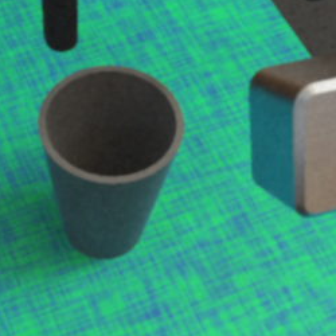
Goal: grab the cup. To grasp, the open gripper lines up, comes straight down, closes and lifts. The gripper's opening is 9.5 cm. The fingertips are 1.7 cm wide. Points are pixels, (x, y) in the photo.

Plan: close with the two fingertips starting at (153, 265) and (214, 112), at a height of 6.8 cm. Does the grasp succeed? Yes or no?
No
